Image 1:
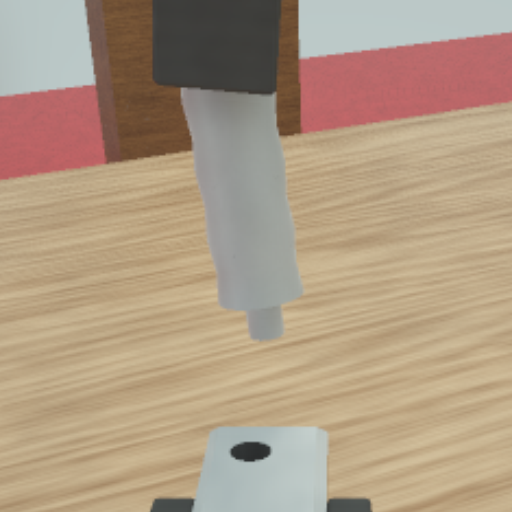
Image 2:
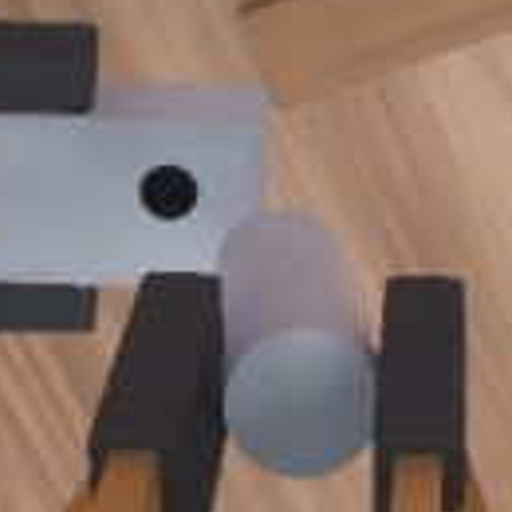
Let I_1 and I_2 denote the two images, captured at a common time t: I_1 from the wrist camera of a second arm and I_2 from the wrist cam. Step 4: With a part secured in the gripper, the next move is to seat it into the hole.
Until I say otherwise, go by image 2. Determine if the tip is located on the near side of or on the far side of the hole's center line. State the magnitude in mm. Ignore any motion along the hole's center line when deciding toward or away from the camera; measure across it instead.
Far side, 0.4 mm
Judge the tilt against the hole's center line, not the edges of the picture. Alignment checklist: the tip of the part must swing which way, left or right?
right
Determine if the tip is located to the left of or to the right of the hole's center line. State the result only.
Right
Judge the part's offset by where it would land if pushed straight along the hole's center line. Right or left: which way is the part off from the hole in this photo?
It's off to the right.
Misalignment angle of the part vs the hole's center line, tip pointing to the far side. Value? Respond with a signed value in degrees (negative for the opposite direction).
8
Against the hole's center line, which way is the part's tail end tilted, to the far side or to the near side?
Near side
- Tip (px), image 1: (267, 334)
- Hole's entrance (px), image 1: (250, 451)
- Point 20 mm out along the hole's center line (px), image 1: (243, 309)
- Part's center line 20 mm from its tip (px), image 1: (243, 186)
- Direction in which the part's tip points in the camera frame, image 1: [0.12, 0.88, 0.46]
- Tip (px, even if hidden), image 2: (278, 260)
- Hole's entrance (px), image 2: (168, 192)
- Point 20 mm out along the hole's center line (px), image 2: (149, 265)
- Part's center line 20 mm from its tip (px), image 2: (288, 316)
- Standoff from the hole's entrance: 12.3 mm
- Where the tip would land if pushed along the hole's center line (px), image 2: (282, 217)
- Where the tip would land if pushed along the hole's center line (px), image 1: (270, 415)
